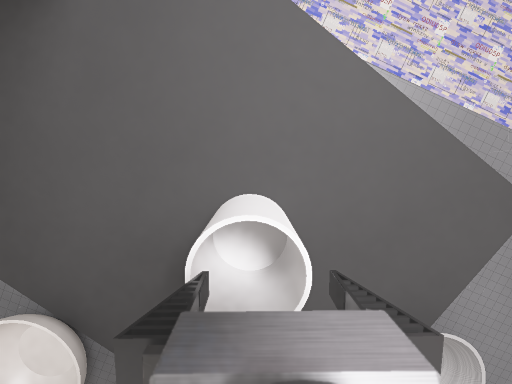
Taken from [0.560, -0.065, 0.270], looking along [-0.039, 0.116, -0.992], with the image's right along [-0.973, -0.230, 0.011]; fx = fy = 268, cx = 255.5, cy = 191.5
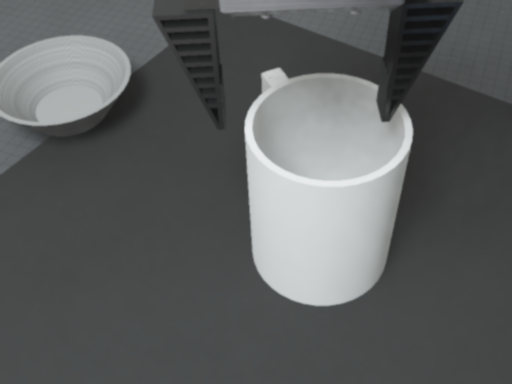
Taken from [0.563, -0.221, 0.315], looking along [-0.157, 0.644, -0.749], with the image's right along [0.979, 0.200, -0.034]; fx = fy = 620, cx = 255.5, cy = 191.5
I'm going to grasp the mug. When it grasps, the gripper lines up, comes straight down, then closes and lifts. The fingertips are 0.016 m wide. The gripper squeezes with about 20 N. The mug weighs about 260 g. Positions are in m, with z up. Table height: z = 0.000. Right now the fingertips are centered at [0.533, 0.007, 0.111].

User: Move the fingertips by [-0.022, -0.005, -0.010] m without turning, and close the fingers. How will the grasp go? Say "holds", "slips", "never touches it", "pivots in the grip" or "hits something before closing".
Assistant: holds

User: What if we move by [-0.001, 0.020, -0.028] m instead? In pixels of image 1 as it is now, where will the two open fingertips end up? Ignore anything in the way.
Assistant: [210, 291] and [312, 290]

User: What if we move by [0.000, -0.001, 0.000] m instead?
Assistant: [209, 281] and [329, 280]

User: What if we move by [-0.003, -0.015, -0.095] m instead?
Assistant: [231, 224] and [308, 224]

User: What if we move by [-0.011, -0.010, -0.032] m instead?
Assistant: [233, 253] and [334, 252]

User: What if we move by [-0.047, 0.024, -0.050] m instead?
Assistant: [268, 294] and [358, 293]

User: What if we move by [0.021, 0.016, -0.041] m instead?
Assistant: [186, 272] and [282, 272]
